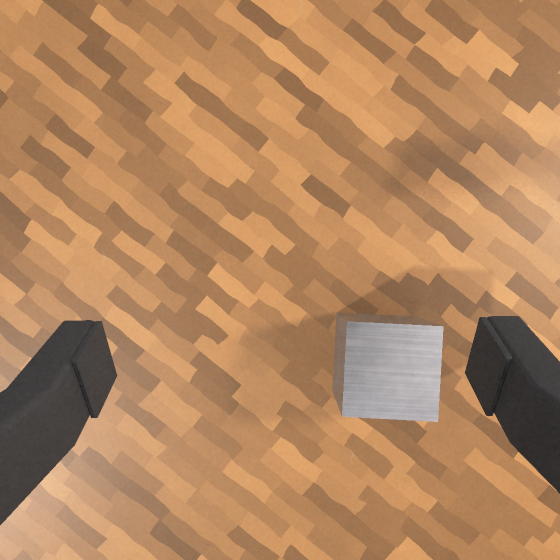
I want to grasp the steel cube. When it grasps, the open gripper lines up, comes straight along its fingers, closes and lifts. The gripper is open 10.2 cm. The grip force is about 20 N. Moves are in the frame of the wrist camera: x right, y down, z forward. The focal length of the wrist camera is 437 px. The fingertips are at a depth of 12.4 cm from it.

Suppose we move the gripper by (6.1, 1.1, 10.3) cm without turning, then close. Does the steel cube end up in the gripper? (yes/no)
yes
